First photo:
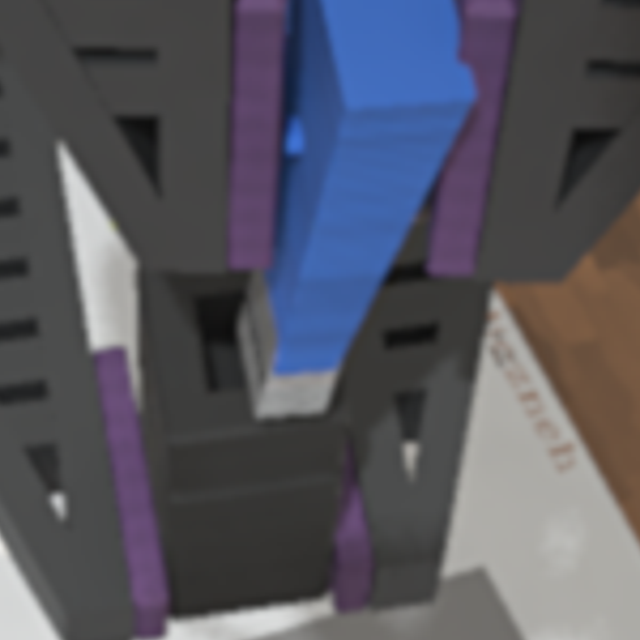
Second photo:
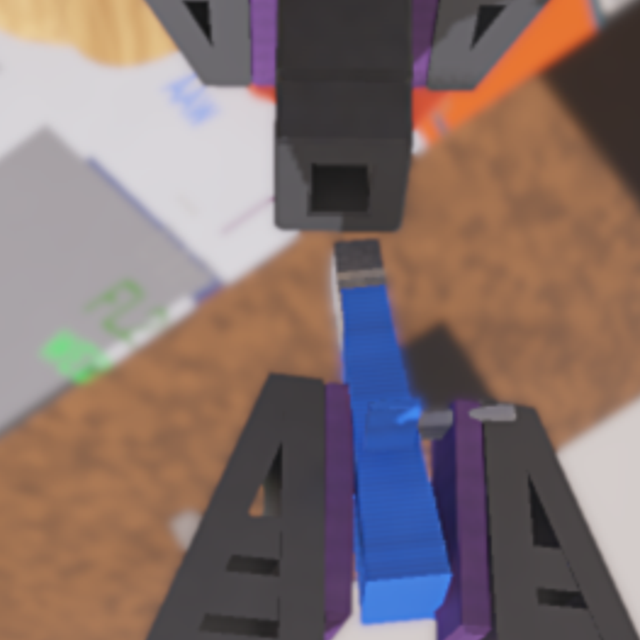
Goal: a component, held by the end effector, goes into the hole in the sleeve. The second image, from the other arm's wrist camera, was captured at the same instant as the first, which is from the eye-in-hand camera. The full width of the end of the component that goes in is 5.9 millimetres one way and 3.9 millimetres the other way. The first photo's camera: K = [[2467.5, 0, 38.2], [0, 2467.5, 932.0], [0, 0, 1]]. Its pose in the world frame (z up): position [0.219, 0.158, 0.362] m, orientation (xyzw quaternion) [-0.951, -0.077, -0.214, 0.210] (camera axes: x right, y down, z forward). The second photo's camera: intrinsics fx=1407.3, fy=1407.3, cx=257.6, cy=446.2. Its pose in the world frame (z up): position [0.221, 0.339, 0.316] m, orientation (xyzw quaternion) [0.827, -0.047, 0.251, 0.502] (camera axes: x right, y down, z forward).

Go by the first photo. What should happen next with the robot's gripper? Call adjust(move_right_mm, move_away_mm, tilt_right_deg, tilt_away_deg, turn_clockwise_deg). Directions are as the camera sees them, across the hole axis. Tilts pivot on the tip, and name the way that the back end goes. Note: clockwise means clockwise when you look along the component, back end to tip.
adjust(-2.4, 4.5, -7, -1, 1)

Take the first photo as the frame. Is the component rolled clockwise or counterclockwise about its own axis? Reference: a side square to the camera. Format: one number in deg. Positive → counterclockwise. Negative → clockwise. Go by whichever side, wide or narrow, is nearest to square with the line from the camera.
24

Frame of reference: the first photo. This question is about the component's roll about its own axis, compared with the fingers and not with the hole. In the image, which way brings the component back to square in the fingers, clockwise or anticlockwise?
clockwise

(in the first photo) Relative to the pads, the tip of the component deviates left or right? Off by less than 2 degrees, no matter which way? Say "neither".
Left
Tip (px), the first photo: (280, 372)
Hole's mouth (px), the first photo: (241, 335)
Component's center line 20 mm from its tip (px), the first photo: (346, 146)
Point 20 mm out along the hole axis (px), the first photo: (250, 112)
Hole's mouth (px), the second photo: (340, 191)
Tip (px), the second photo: (354, 256)
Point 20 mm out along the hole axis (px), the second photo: (338, 413)
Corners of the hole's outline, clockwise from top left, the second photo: (311, 165), (372, 167), (367, 215), (310, 214)
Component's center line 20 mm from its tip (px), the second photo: (385, 477)
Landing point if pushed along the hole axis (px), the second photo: (354, 225)
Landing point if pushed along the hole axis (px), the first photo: (278, 402)

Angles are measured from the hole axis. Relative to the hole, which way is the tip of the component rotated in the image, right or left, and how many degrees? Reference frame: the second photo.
Left, 7 degrees

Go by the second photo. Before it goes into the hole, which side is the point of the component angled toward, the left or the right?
It's angled toward the left.
